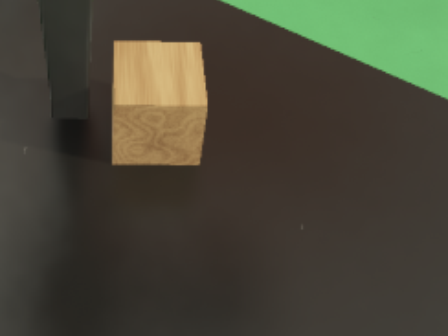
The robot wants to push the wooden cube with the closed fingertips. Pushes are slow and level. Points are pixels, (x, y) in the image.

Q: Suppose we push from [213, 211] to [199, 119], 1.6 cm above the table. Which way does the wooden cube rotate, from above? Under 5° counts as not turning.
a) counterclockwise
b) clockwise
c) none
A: a
